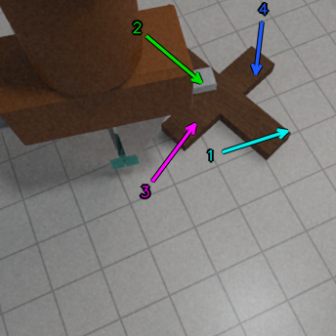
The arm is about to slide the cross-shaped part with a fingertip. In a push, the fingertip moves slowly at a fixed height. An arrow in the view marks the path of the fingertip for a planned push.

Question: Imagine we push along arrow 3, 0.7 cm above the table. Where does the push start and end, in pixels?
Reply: From (152, 180) to (194, 124)

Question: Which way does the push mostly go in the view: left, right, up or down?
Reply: up

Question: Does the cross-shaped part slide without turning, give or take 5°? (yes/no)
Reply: yes
